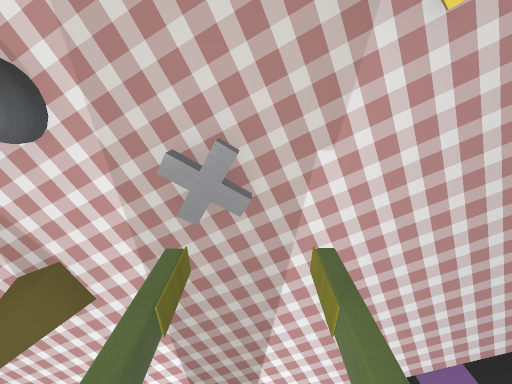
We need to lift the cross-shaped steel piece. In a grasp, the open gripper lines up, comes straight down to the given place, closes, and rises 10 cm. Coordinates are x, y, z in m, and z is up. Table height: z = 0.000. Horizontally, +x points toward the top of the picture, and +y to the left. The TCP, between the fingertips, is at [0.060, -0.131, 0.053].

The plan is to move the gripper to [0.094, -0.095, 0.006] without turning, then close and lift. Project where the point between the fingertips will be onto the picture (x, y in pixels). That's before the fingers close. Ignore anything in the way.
[206, 183]

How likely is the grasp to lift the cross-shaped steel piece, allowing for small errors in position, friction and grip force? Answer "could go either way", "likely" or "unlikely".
likely
